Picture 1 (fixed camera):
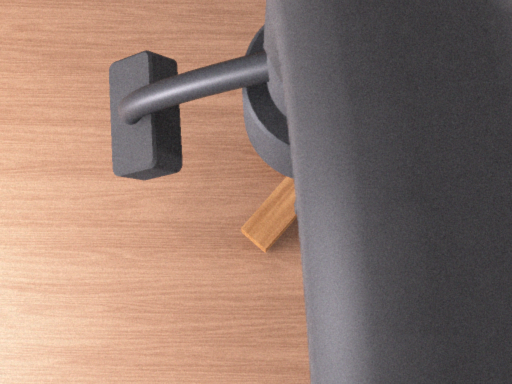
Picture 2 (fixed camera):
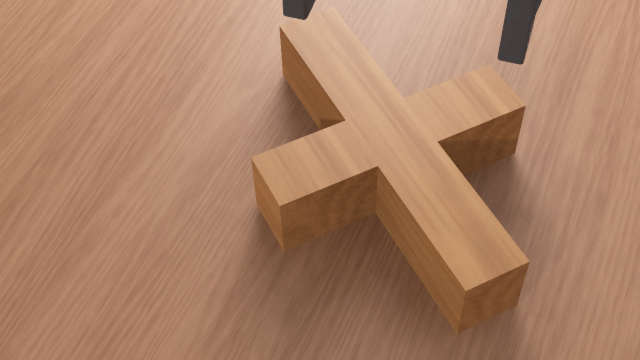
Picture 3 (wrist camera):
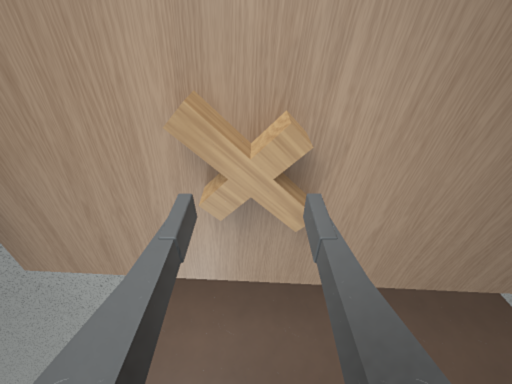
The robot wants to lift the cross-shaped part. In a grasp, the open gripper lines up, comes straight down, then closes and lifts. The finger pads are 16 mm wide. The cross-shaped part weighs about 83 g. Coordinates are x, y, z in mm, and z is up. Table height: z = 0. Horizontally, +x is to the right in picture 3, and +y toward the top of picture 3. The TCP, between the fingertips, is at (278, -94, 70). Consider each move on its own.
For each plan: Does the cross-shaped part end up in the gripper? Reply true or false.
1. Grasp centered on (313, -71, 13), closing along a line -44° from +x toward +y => true
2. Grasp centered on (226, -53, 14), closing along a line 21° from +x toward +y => false
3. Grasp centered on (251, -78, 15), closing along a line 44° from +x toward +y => true
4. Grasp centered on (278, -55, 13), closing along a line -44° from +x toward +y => false
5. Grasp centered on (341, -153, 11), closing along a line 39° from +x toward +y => false
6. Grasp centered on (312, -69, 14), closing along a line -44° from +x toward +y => true
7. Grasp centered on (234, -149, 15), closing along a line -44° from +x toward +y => false
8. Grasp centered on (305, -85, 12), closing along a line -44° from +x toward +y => true
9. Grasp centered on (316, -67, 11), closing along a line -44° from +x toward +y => true
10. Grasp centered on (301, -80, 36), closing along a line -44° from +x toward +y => false
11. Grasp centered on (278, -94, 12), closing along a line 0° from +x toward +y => false
